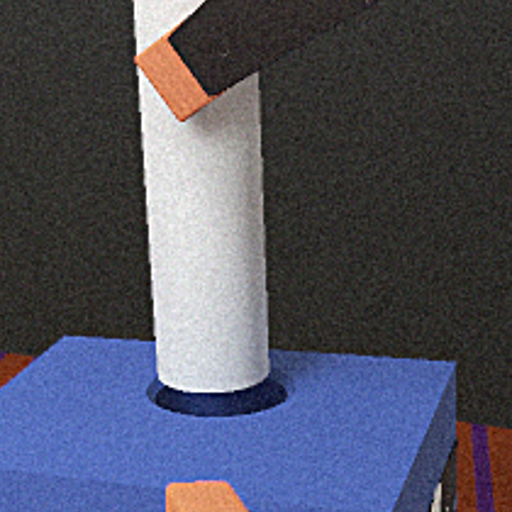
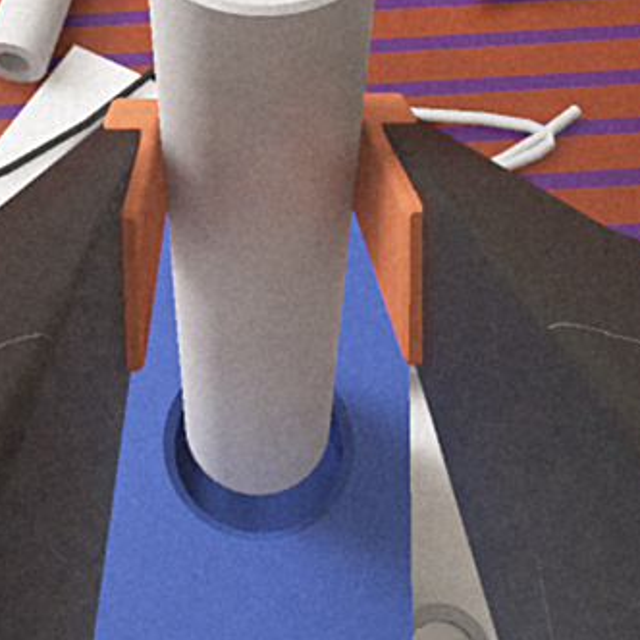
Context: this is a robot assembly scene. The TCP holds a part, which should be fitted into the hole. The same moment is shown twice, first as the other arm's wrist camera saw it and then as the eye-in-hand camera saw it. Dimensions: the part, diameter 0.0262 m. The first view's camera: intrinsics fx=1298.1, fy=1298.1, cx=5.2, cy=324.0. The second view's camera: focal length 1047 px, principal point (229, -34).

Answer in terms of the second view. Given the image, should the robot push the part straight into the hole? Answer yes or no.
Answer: Yes. It's lined up and straight, so slide it straight in.
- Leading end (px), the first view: (213, 372)
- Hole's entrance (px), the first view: (220, 388)
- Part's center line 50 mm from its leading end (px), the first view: (202, 166)
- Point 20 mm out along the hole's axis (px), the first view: (216, 308)
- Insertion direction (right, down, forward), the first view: [0.10, 0.94, 0.32]
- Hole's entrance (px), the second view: (258, 438)
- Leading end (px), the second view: (257, 420)
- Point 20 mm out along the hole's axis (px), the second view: (258, 385)
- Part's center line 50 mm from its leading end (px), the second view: (259, 264)
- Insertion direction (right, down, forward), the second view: [0.01, 0.76, 0.65]
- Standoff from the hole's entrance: 4 mm
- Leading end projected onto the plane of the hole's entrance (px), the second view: (257, 430)
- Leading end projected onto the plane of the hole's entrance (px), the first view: (214, 388)

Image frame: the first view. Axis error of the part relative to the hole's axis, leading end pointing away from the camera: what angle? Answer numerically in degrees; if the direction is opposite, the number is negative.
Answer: 0

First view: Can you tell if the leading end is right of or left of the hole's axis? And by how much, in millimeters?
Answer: Left, 1 mm
